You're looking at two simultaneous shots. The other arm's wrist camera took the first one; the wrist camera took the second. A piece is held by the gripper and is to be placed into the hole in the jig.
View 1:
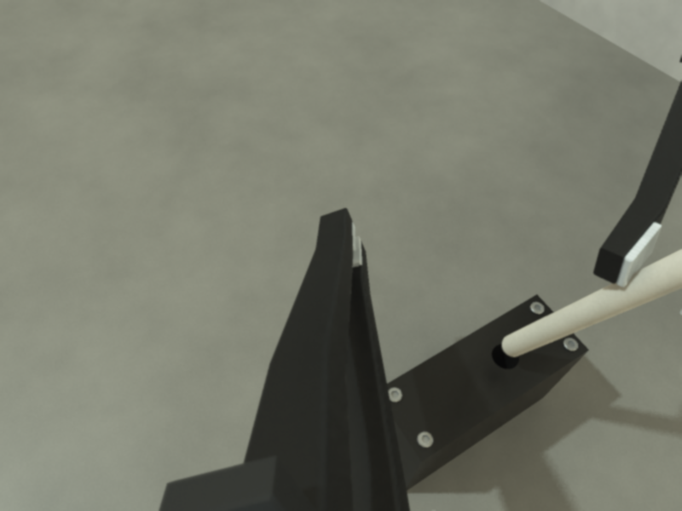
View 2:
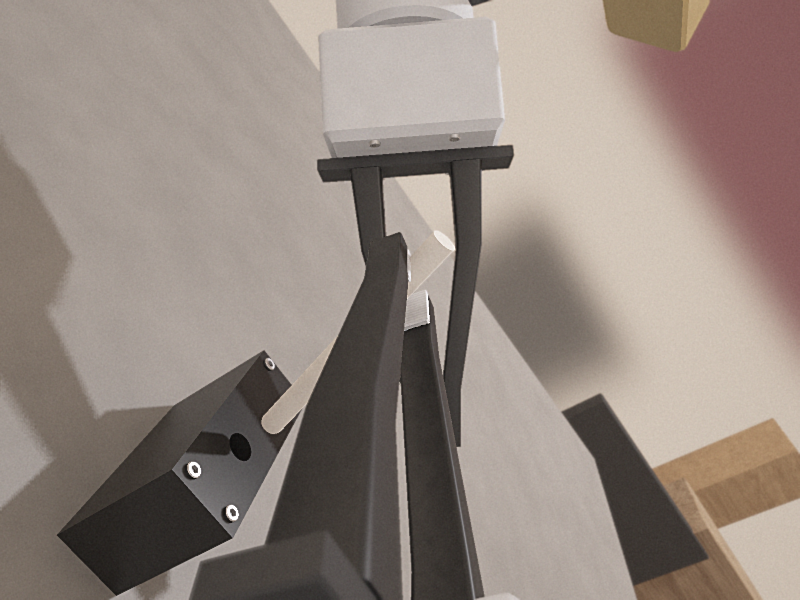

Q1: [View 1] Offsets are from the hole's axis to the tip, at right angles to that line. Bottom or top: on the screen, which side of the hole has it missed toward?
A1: bottom
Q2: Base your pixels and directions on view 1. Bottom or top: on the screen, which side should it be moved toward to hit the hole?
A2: top
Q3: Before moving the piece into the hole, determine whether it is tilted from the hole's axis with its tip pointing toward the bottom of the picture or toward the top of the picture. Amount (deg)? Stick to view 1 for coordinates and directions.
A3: Up, 11 degrees
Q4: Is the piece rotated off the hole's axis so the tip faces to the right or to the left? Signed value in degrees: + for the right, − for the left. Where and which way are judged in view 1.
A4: -11
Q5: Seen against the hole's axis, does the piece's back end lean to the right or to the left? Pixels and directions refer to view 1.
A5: Right
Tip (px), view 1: (511, 346)
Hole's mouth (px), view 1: (505, 356)
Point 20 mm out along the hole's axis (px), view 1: (520, 334)
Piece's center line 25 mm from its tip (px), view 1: (548, 329)
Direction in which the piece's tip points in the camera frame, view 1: [-0.21, 0.38, 0.90]
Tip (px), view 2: (270, 425)
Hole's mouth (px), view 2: (240, 446)
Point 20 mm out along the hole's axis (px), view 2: (281, 423)
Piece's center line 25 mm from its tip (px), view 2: (309, 383)
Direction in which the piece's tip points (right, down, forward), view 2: [-0.62, 0.65, 0.42]
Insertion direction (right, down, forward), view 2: [-0.82, 0.48, 0.32]
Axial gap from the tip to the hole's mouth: 0.0139 m
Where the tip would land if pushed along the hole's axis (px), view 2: (242, 440)
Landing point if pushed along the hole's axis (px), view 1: (501, 361)
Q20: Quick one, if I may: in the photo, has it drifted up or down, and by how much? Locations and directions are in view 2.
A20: Up, 1.6 mm
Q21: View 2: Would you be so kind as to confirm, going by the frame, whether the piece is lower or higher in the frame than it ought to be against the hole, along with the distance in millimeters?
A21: Higher, 1.6 mm
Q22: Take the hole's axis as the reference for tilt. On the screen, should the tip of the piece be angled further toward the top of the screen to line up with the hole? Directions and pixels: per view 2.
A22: Yes
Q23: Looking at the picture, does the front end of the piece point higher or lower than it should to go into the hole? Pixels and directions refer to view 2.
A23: lower
